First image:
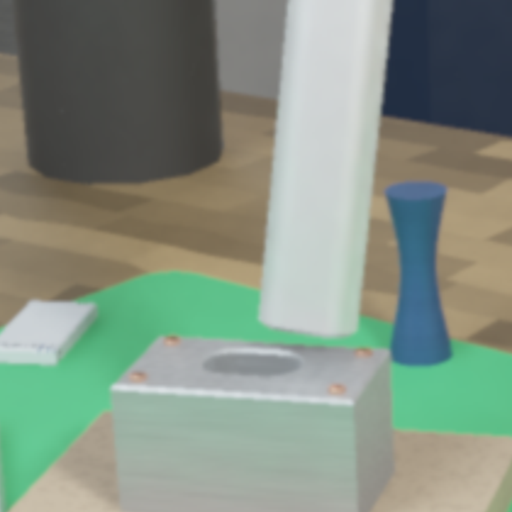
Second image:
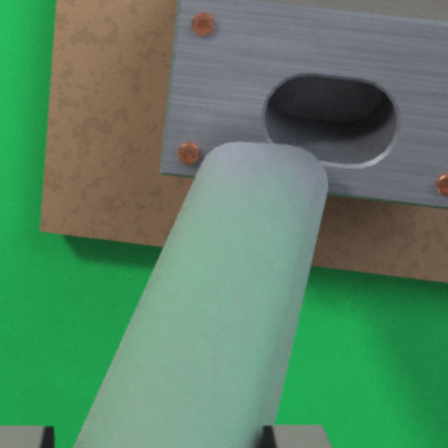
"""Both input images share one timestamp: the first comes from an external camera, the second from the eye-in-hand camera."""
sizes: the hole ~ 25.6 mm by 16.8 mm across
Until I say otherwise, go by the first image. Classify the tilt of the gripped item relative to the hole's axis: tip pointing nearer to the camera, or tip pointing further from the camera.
nearer
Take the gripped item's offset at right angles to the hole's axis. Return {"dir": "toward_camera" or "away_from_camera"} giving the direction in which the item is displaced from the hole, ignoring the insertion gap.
{"dir": "away_from_camera"}
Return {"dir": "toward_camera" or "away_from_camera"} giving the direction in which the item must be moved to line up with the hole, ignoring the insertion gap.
{"dir": "toward_camera"}
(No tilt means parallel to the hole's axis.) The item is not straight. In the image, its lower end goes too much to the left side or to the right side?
left
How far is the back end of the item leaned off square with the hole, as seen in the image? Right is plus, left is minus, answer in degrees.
8.3°
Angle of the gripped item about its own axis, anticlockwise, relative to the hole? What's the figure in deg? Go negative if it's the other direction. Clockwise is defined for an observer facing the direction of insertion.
6.1
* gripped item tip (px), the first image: (307, 328)
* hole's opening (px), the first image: (251, 362)
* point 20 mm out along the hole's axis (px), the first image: (247, 286)
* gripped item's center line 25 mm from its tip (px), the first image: (317, 231)
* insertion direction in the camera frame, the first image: [0.02, 0.91, 0.40]
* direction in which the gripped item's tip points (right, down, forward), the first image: [-0.12, 0.95, 0.30]
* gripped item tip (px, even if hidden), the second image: (263, 179)
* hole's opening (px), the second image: (330, 121)
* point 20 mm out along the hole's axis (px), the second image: (334, 150)
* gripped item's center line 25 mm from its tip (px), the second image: (243, 238)
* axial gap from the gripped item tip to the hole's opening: 5.5 mm
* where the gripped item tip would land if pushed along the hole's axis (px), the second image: (263, 171)
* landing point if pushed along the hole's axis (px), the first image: (308, 348)
